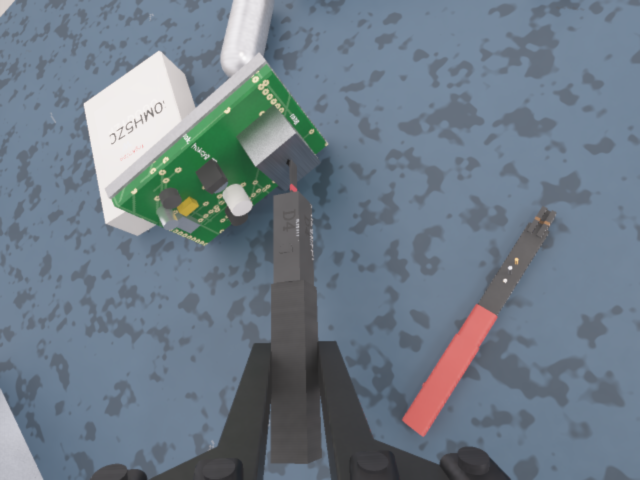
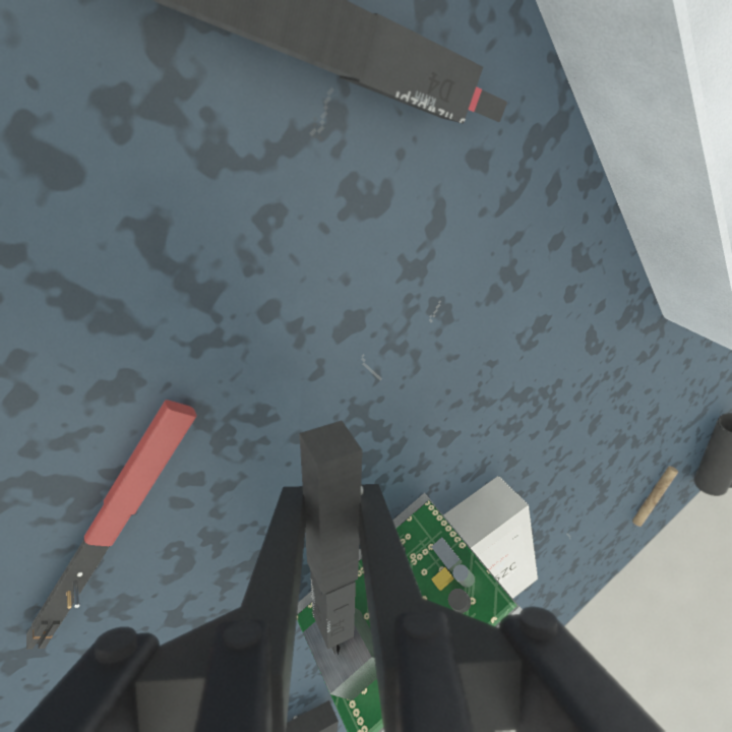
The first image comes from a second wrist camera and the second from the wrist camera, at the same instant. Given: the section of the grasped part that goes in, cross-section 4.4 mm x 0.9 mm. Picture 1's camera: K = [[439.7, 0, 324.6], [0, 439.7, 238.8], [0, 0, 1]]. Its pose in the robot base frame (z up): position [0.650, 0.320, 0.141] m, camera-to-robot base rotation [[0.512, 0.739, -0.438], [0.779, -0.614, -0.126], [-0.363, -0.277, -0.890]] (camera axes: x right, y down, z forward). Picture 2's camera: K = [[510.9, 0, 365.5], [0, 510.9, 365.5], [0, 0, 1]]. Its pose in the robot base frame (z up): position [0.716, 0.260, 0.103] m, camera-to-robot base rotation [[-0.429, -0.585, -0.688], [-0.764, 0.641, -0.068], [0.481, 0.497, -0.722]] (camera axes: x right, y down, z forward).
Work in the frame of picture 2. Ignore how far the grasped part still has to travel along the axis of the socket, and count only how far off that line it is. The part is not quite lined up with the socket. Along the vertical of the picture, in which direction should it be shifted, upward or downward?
Upward
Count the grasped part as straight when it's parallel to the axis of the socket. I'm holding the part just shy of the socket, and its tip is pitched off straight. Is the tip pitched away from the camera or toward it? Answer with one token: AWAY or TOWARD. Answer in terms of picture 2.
AWAY
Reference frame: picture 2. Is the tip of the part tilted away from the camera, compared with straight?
Yes
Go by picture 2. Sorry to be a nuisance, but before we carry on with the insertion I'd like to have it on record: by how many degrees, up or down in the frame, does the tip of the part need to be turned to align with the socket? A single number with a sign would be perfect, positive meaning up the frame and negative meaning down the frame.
+24.0°
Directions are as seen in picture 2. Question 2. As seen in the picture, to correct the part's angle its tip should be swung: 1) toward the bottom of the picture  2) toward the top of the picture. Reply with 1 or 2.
2
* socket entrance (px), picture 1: x=290, y=164
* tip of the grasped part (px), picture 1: x=292, y=162
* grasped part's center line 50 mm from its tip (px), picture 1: x=295, y=326
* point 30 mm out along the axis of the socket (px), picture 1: x=341, y=235
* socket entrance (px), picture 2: x=335, y=644
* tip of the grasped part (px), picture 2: x=333, y=648
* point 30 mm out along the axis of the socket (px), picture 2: x=280, y=619
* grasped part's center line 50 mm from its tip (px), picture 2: x=331, y=542
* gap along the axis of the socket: 0.6 mm
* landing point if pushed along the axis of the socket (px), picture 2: x=334, y=648
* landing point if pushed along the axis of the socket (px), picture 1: x=291, y=161
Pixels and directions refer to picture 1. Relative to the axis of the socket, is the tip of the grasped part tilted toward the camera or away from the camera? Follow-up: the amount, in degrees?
toward, 1.9°
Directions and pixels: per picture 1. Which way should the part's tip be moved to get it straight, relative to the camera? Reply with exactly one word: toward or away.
away
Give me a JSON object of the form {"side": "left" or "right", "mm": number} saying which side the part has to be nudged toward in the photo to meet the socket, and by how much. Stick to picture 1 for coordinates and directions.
{"side": "left", "mm": 0.9}
